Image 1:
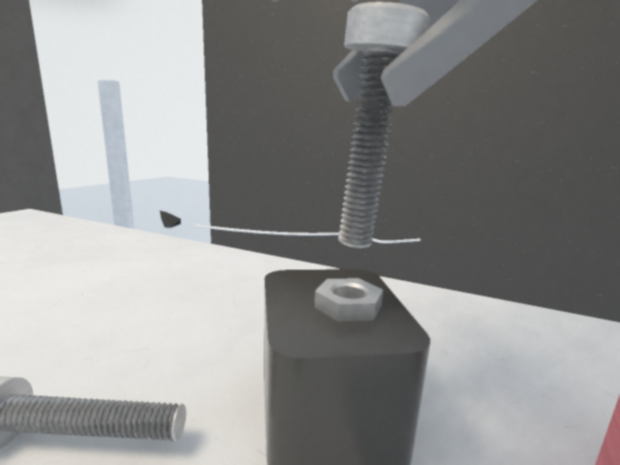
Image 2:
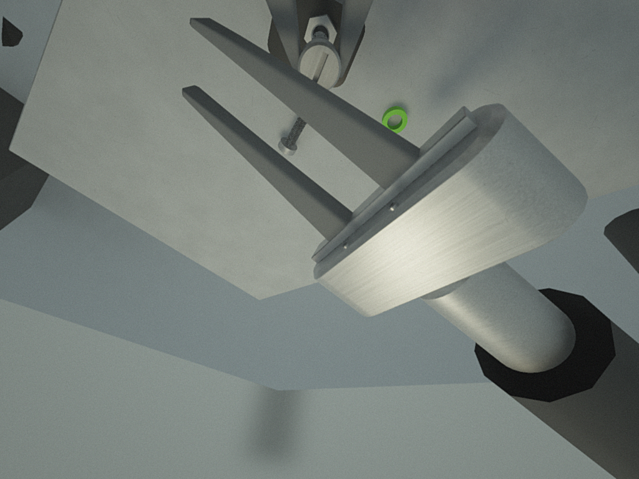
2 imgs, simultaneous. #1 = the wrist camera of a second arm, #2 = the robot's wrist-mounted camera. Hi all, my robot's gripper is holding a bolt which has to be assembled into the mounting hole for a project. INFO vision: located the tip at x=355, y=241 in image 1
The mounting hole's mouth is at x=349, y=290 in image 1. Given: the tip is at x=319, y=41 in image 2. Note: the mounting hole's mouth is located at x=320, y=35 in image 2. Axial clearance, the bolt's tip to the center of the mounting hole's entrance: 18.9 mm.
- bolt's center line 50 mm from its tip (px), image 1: x=378, y=85
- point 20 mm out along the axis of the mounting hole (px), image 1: x=354, y=237
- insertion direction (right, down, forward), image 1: [-0.05, 0.95, 0.29]
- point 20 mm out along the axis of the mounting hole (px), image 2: x=317, y=41
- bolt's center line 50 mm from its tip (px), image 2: x=319, y=60
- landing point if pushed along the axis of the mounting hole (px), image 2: x=321, y=36
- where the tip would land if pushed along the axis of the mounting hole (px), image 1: x=350, y=291

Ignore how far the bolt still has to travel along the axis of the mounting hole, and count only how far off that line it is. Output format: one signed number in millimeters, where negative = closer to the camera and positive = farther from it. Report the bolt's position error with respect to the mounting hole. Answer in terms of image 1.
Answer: -1.1

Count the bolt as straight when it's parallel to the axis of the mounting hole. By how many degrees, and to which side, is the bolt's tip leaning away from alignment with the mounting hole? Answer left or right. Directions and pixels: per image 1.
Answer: 3 degrees, left

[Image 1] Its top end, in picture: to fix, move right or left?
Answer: left

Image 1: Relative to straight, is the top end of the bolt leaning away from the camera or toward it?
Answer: It leans 4 degrees toward the camera.

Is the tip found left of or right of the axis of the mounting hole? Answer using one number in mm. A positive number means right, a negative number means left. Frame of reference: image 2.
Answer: 1.2
